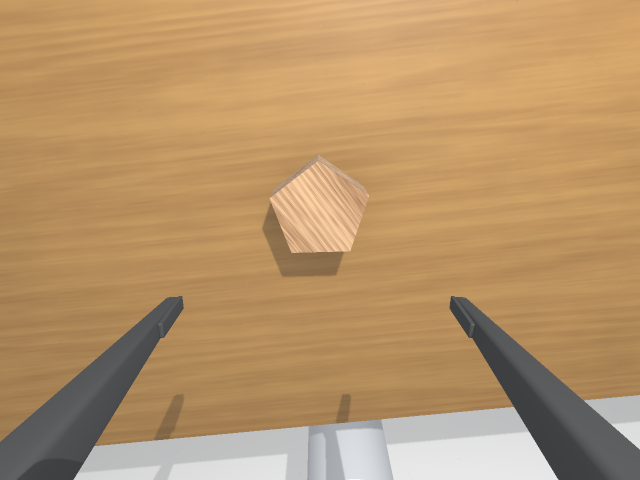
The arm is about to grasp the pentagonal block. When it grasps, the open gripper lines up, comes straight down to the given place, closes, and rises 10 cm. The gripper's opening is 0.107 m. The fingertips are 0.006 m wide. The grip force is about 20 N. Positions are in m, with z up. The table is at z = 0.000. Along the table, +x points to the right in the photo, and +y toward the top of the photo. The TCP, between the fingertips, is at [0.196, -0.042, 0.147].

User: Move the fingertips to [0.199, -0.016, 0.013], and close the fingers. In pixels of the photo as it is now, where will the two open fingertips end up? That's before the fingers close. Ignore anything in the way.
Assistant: [246, 178] and [397, 179]

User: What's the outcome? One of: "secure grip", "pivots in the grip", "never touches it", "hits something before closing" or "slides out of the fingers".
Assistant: slides out of the fingers

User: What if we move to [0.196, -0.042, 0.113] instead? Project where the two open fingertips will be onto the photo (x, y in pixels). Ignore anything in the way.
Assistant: [206, 269] and [427, 269]

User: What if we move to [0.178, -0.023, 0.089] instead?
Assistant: [181, 217] and [385, 218]

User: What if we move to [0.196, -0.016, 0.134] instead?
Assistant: [186, 229] and [446, 229]

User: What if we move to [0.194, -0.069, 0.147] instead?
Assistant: [185, 359] and [438, 358]

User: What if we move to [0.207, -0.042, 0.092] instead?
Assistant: [238, 253] and [438, 253]

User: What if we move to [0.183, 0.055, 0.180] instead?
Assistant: [41, 2] and [487, 5]

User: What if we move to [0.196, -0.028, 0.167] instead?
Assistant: [159, 292] and [473, 292]

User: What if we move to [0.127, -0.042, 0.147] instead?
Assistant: [10, 302] and [278, 302]
